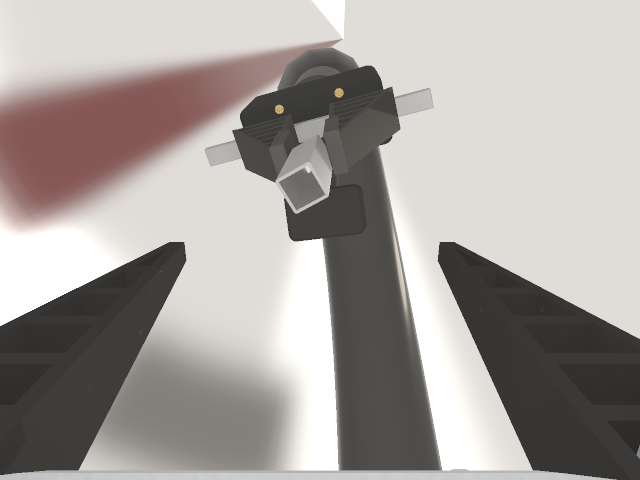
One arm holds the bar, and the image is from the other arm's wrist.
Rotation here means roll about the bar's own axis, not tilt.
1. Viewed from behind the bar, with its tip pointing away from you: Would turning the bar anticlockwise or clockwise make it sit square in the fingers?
Anticlockwise
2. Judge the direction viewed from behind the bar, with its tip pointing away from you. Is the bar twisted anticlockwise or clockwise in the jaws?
Clockwise
